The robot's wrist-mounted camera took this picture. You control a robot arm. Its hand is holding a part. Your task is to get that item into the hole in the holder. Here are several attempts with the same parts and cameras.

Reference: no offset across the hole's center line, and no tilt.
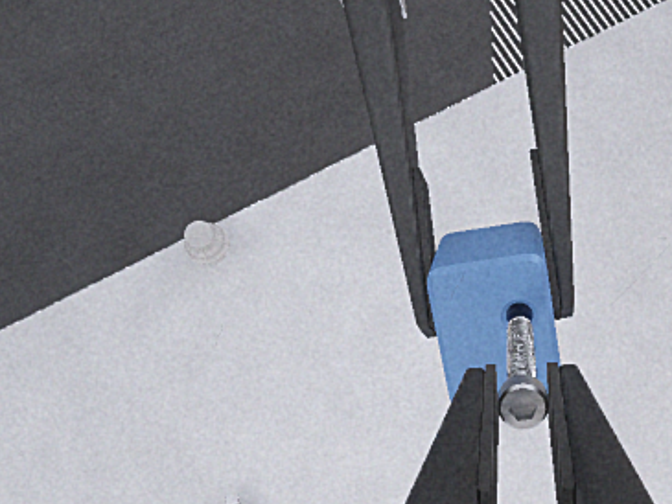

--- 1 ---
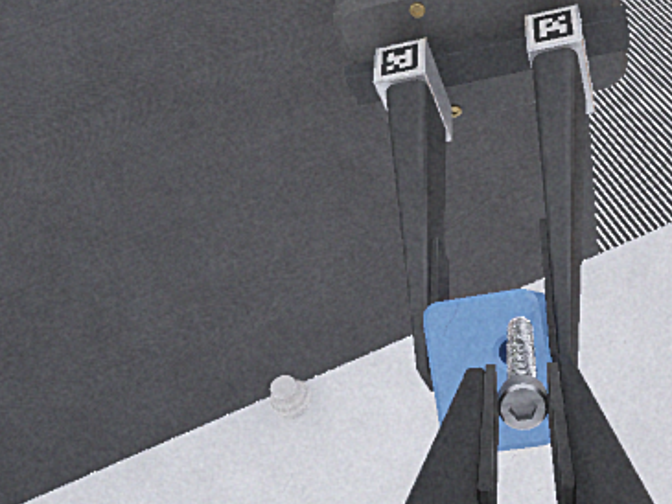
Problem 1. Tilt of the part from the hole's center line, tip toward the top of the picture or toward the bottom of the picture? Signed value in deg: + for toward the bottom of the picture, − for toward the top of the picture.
-18.7
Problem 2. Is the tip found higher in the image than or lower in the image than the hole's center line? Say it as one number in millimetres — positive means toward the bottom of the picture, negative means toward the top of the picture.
-6.0
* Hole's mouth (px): [511, 352]

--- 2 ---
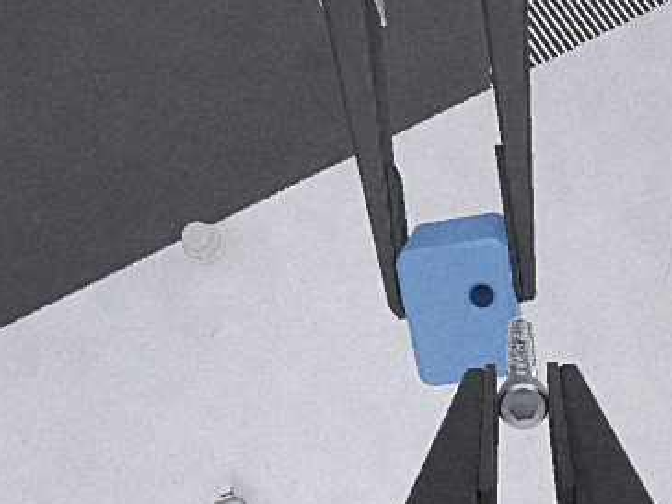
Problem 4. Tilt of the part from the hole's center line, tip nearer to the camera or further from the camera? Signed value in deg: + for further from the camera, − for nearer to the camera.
-1.0
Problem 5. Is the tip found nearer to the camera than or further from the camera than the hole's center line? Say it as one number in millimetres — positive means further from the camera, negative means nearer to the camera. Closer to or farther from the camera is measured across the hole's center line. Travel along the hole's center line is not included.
-0.7
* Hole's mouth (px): [481, 297]

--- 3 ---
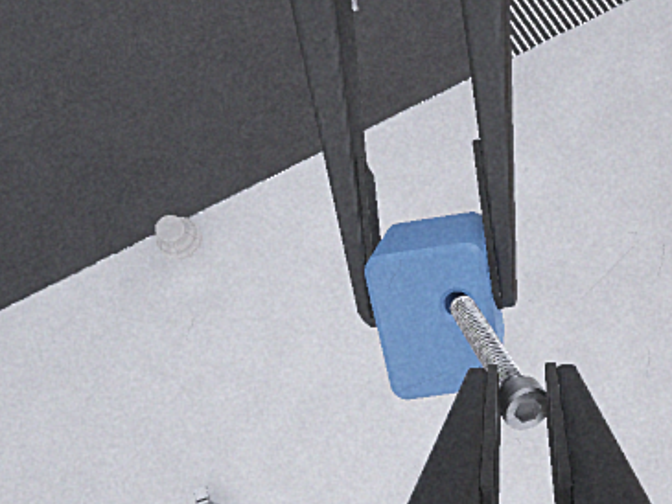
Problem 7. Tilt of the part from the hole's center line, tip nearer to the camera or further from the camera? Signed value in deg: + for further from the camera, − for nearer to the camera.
-5.5
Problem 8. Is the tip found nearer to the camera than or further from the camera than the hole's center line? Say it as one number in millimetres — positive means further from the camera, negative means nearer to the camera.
-4.1
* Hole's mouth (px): [457, 305]

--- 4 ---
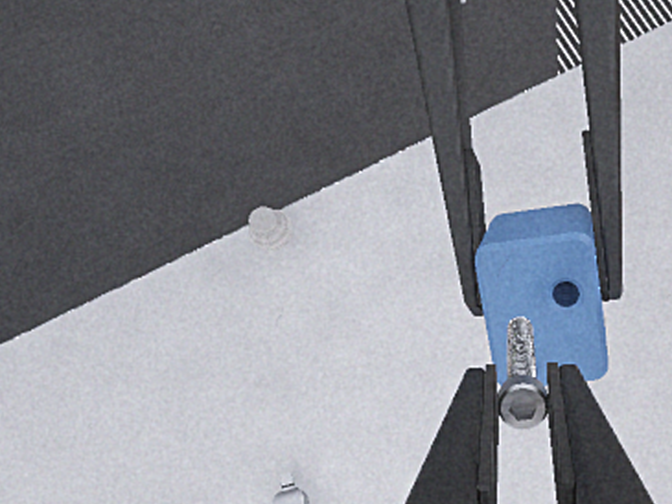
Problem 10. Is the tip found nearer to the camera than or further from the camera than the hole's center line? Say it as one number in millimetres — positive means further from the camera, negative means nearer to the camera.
+5.6
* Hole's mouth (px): [565, 295]

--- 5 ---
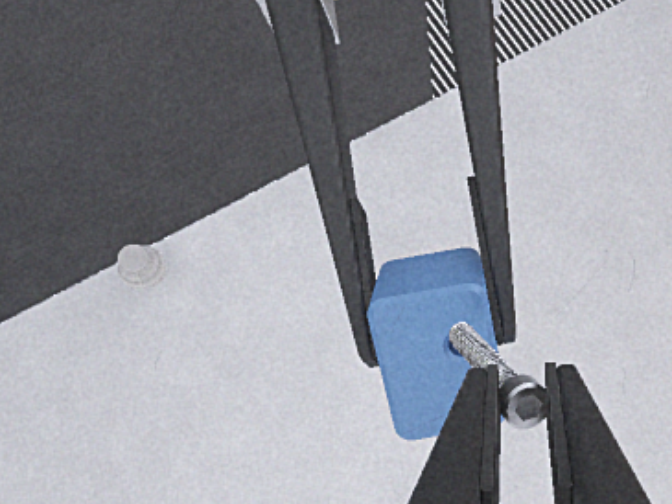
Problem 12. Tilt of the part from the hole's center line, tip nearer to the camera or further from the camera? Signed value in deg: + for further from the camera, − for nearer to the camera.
+0.3
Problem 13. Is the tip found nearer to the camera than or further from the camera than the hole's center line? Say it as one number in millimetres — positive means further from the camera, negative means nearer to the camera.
-6.2
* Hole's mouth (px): [461, 345]

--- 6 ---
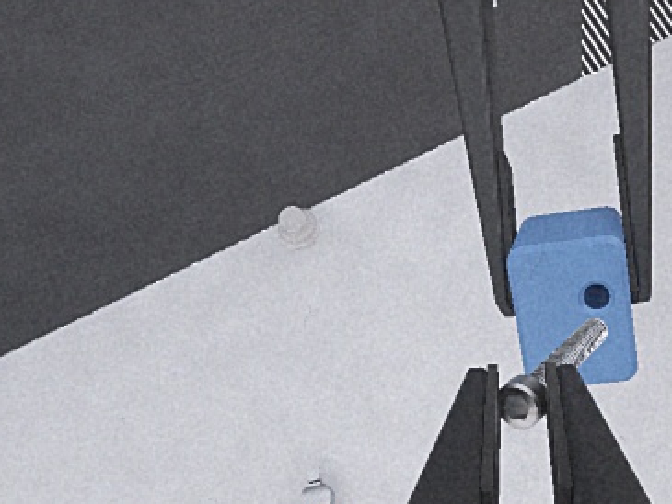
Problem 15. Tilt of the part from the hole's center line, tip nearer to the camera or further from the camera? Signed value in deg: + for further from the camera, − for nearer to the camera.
-0.9
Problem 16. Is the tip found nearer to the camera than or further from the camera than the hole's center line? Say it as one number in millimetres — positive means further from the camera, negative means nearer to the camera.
+2.3
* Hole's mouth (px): [596, 298]

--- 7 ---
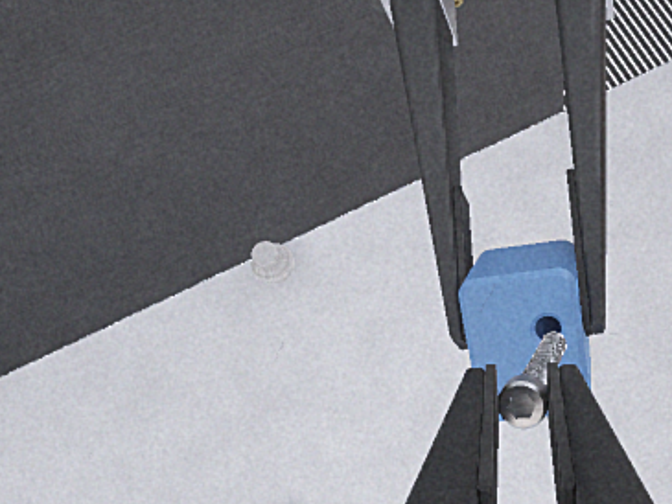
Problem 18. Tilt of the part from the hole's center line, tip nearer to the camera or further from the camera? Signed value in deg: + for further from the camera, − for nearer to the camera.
+2.1
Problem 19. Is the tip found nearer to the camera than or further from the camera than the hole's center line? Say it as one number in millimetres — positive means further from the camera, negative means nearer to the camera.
-0.6
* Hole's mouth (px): [547, 330]
